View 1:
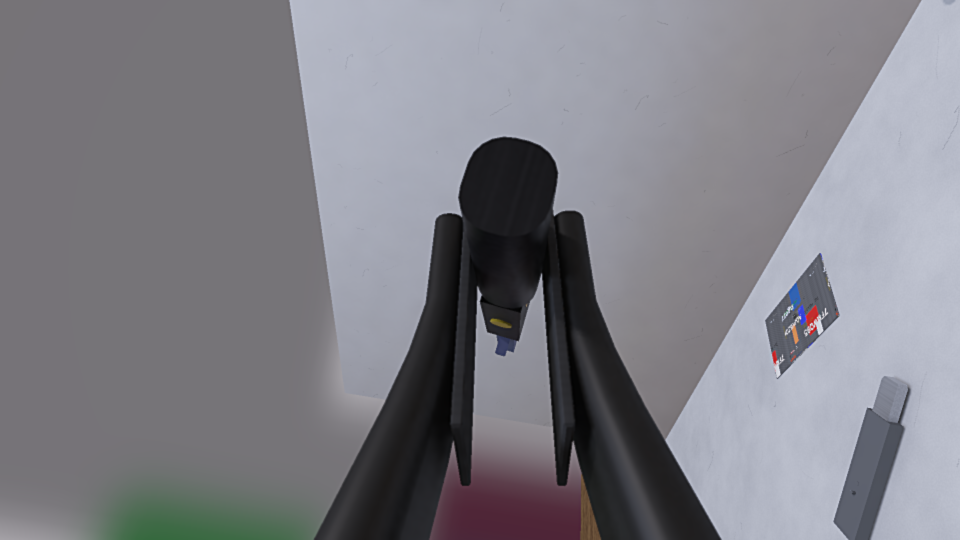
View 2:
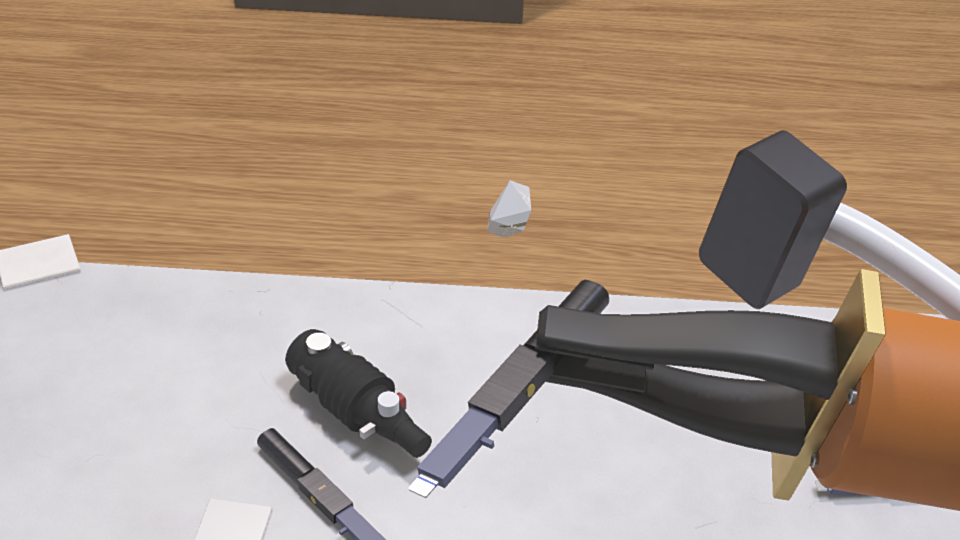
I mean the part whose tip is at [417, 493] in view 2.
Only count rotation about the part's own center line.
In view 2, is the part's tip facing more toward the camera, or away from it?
toward
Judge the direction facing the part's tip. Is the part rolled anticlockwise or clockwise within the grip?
anticlockwise
